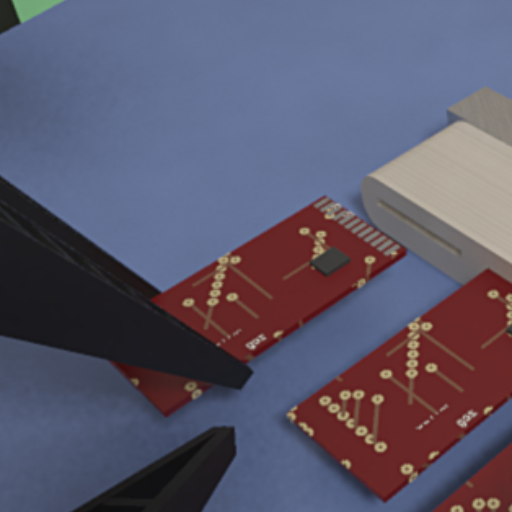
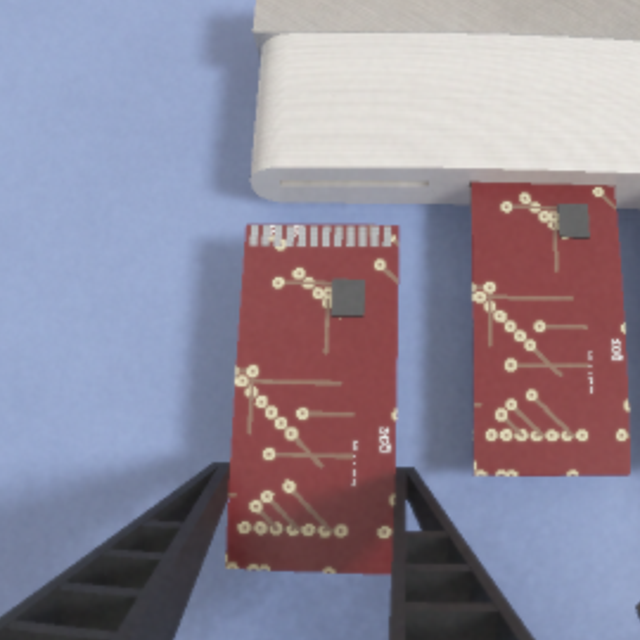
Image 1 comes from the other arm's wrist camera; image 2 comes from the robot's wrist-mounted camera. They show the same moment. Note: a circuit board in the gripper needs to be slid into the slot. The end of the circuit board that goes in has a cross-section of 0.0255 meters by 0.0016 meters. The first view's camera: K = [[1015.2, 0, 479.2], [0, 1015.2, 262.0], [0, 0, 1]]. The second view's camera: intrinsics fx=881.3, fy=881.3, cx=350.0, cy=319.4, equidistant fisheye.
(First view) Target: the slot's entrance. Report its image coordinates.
(417, 226)
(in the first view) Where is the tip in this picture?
(365, 223)
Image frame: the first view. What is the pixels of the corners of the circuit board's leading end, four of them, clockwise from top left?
(325, 194), (407, 248), (407, 254), (326, 200)
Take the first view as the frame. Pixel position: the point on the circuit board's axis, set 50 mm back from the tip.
(155, 357)
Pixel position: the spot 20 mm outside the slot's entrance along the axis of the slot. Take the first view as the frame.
(345, 274)
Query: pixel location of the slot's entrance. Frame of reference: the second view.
(354, 183)
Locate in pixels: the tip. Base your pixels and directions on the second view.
(322, 225)
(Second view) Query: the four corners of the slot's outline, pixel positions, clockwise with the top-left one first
(279, 180), (429, 181), (429, 186), (280, 185)
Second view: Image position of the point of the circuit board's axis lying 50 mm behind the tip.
(310, 531)
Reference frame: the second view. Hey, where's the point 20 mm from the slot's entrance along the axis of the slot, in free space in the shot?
(350, 291)
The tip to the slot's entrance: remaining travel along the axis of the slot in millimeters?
9.9 mm
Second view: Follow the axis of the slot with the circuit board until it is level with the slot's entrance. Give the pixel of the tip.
(325, 172)
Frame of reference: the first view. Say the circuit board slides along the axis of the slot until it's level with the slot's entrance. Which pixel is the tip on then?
(400, 201)
